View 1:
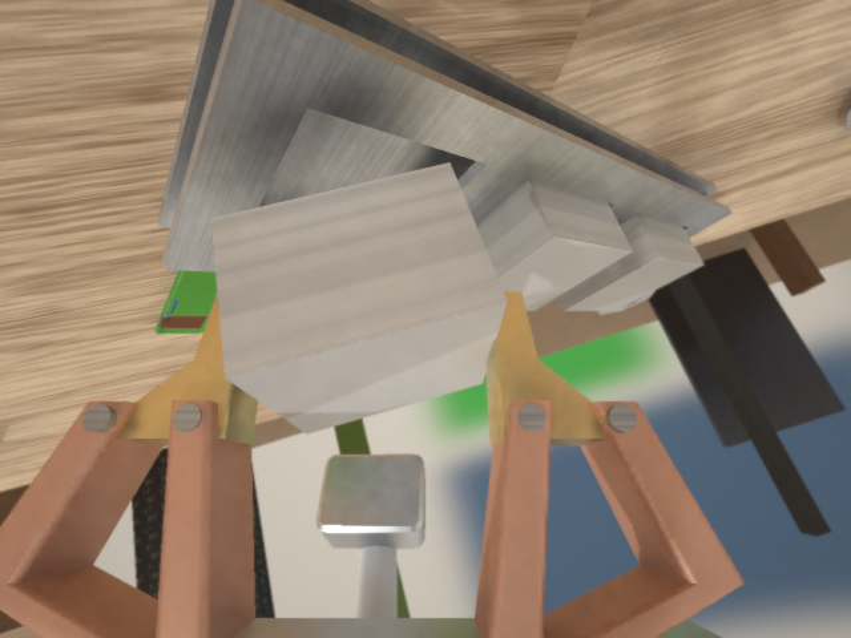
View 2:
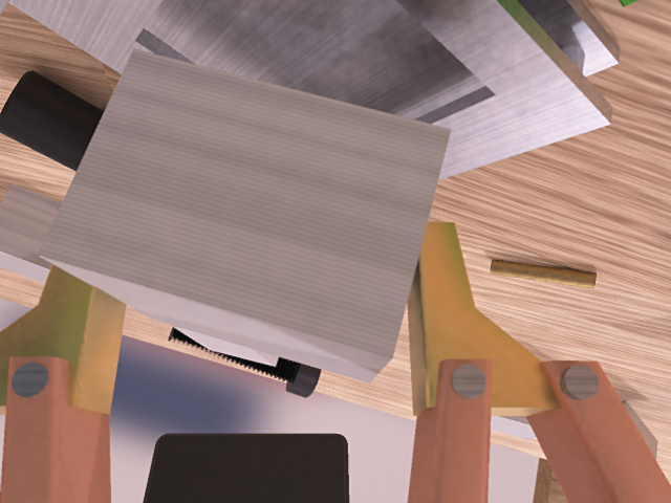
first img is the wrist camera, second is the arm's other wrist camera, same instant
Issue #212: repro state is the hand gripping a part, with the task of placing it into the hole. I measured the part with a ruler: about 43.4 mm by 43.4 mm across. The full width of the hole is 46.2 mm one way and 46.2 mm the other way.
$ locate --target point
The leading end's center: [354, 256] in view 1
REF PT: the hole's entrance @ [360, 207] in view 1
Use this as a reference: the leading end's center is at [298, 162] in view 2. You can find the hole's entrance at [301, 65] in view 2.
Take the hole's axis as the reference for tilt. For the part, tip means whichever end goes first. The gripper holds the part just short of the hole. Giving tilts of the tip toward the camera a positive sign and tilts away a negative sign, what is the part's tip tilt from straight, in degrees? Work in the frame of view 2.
+5°
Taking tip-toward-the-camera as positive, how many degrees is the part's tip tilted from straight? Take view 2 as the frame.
5 degrees
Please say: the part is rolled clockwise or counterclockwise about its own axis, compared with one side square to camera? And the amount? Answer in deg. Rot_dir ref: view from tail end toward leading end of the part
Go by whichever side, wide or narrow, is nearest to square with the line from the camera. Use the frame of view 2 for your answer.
12° counterclockwise
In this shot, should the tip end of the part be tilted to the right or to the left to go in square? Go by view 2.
It should be tilted to the right.
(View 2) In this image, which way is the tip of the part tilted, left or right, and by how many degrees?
Left, 2 degrees
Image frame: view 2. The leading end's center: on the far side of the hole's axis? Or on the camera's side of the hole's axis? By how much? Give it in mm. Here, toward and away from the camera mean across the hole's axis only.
3.6 mm to the far side
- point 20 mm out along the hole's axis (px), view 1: [380, 278]
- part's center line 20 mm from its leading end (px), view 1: [375, 335]
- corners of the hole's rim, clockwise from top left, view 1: [307, 107], [487, 164], [390, 263], [237, 250]
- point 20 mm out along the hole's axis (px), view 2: [262, 162]
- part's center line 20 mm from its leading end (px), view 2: [261, 272]
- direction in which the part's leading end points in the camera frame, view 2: [0.28, -0.92, 0.28]
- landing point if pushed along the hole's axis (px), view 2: [325, 90]
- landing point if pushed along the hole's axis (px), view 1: [339, 200]
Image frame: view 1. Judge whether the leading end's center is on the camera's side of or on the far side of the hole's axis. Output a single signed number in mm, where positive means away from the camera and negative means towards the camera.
-4.8
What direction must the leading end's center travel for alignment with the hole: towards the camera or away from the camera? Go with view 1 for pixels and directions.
away
